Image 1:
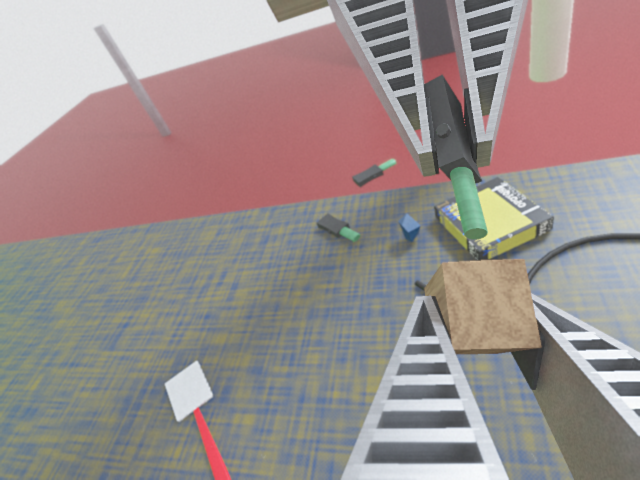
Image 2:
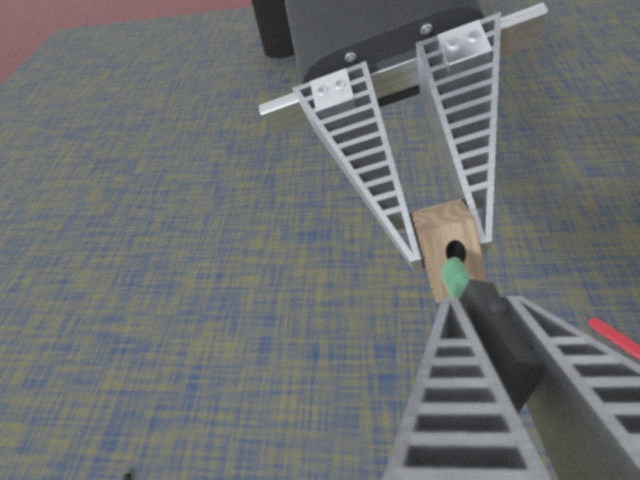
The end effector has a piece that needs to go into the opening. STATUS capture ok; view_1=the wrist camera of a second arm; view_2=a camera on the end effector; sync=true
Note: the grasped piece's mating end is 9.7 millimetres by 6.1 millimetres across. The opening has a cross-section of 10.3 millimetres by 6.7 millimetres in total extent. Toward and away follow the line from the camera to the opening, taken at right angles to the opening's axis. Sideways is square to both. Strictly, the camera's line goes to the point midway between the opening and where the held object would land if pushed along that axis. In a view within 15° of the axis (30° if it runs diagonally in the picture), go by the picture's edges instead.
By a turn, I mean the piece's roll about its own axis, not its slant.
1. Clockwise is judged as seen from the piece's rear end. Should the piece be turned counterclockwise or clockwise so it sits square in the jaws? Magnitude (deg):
18 deg counterclockwise
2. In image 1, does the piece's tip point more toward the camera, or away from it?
Toward
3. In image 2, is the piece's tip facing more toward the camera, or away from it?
Away
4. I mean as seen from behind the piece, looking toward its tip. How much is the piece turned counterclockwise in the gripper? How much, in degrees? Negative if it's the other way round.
-18
